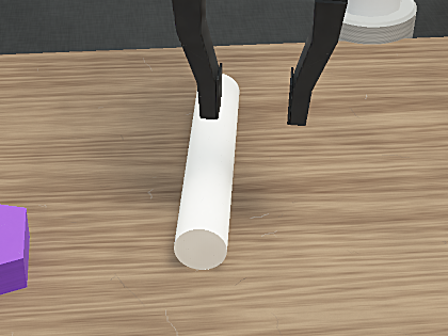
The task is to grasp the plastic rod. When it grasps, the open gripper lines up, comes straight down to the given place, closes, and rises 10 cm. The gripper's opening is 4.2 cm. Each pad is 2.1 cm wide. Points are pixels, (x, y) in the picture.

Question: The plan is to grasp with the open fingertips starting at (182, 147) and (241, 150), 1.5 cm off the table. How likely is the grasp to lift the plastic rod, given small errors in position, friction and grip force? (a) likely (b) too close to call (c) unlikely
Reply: a
